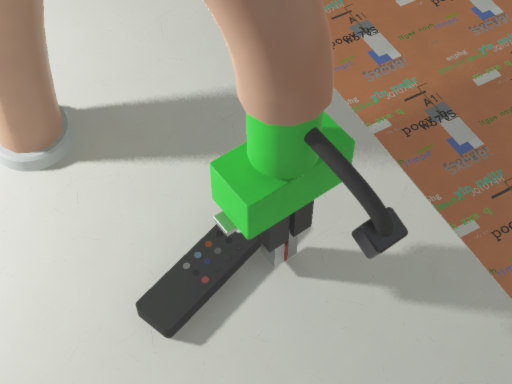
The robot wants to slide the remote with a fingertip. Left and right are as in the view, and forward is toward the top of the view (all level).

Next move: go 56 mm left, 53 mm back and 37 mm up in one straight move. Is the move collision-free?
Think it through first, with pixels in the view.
Path of the gripper's tip: (278, 253) to (218, 282)
Height above the table: 12 mm to 48 mm
Nothing is in the way.
Answer: Yes
